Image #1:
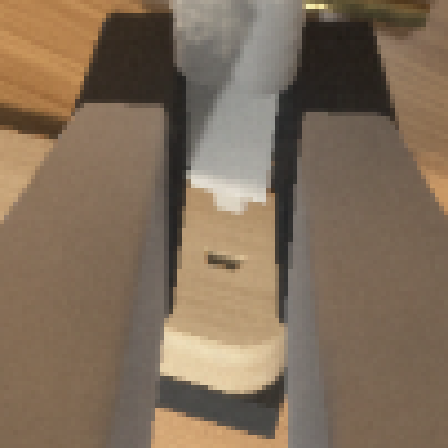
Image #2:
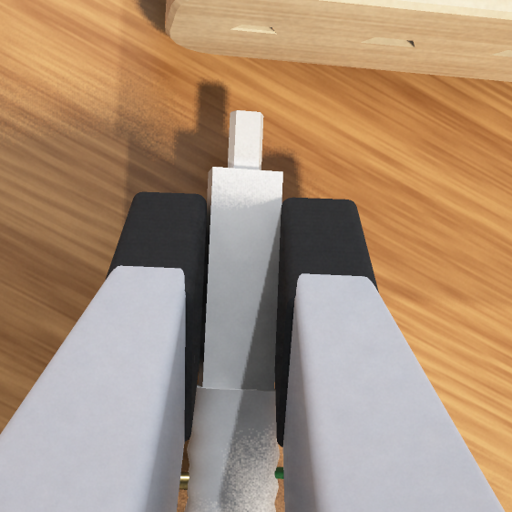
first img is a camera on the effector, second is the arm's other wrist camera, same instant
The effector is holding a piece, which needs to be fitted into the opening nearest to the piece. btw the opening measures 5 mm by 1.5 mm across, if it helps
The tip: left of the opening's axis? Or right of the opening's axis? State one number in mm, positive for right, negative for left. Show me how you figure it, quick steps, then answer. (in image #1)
Tip at [229, 206], opening at [223, 260]
Gap along the axis ≈ 9.2 mm
Pushed straight in, it lands at [228, 236]
Its miss has a component of 4.0 px right
Scale that way ≈ 8.11 px/mm
Offset = 4.0 / 8.11 = 0.5 mm
Answer: 0.5

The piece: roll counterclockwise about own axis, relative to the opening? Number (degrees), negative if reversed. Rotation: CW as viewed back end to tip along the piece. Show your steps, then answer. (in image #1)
Across its tip, its midline runs from [213, 202] to [247, 210]
Matched to the opening, that would run from [213, 202] to [247, 210]
So it's rolled about 0°
Answer: 0

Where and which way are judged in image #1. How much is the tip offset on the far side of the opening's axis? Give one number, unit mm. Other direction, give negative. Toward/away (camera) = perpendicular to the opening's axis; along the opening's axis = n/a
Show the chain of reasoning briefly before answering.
Image #1: tip at [229, 206], opening at [223, 260]
Image #2: tip at [247, 112], opening at [255, 28]
Let g be the gap along the axis, d the offset away from image #1's camera, and s the offset to the right in image #1
s ≈ 0.5 mm
In image #1 it looks 6.2 mm out along the axis: 0.34 g + 0.94 d - 0.01 s = 6.2
In image #2 it looks 9.7 mm out along the axis: 0.93 g + 0.36 d = 9.7
Solving: g = 9.2 mm, d = 3.3 mm
Answer: 3.3
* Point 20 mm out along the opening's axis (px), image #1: [225, 194]
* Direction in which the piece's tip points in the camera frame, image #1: [0.04, 0.49, 0.87]
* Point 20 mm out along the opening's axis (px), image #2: [248, 195]
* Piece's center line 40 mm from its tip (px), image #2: [233, 447]
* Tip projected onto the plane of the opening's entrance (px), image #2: [250, 38]
